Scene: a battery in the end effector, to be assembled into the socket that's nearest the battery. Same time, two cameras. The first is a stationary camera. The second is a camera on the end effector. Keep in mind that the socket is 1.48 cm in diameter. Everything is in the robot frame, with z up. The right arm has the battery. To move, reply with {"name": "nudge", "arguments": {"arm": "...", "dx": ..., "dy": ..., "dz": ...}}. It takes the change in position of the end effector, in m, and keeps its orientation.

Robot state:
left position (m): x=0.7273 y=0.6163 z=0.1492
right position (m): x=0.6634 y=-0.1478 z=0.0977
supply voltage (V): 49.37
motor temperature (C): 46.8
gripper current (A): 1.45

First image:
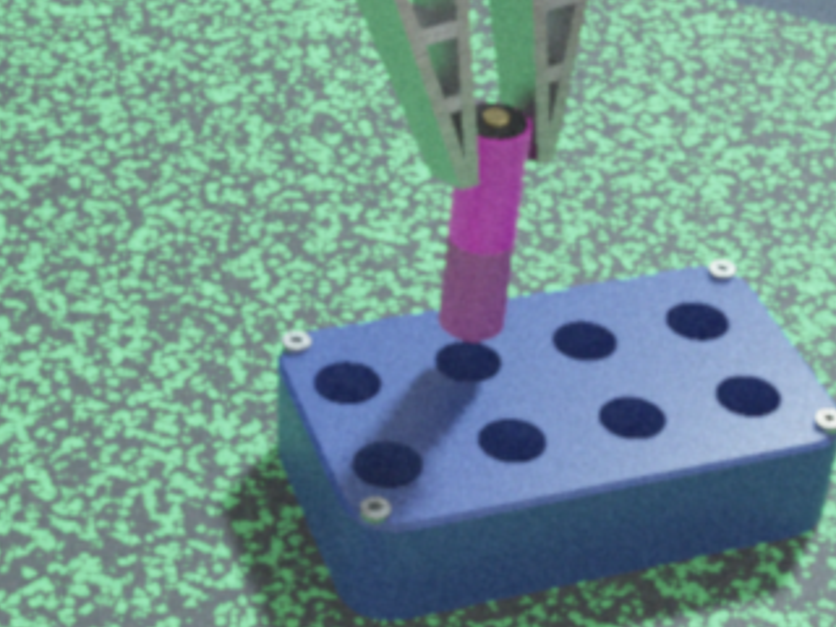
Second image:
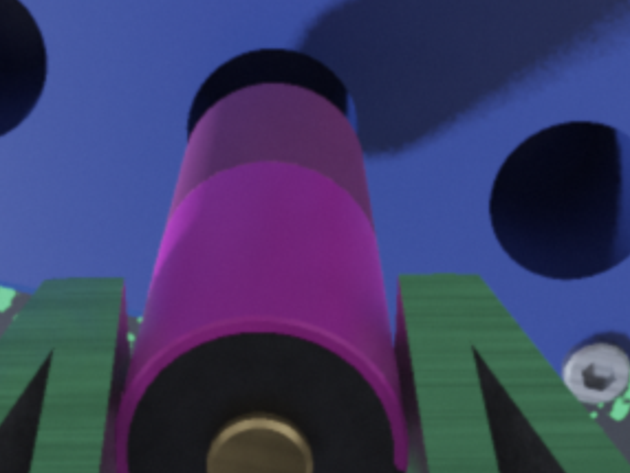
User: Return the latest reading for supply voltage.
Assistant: 49.37 V
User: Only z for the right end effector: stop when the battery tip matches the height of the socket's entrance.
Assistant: {"name": "nudge", "arguments": {"arm": "right", "dx": 0.0000, "dy": 0.0000, "dz": -0.0107}}
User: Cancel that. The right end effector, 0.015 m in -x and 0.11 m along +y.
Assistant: {"name": "nudge", "arguments": {"arm": "right", "dx": -0.0150, "dy": 0.1100, "dz": 0.0000}}
